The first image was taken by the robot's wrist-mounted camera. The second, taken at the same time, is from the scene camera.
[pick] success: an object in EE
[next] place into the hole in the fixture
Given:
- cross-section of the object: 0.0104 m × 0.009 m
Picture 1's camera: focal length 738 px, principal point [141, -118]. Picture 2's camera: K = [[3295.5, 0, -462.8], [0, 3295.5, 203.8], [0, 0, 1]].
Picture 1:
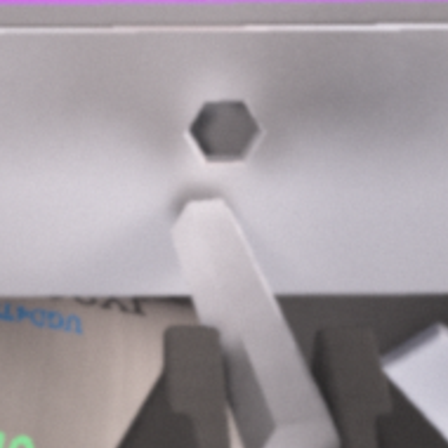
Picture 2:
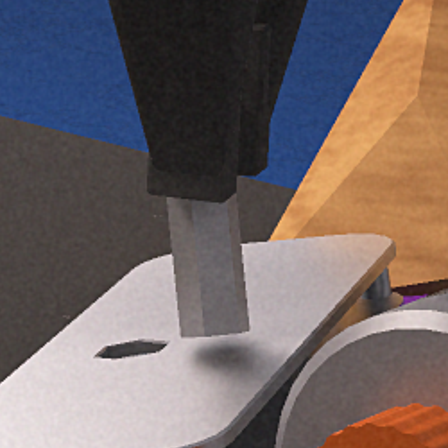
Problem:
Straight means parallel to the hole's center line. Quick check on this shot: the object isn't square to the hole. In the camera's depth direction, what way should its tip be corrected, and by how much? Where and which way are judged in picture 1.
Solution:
Away from the camera, 2°
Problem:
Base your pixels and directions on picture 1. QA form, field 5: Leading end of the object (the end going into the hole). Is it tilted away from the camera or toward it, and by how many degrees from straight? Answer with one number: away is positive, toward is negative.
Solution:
-2°
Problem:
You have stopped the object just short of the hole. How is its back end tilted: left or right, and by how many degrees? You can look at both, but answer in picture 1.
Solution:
Right, 10°
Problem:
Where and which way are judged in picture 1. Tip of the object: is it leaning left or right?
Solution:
Left.
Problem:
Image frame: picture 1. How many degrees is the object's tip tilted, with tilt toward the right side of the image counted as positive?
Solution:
-10°
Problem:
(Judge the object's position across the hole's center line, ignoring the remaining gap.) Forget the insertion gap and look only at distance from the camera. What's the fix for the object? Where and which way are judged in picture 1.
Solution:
Move it toward the camera.
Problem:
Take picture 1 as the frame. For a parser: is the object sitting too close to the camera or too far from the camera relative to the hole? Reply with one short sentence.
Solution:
It is too far from the camera.
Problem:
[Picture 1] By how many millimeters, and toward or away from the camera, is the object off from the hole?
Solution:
13.4 mm away from the camera.
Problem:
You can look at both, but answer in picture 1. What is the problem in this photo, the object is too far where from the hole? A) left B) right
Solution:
A
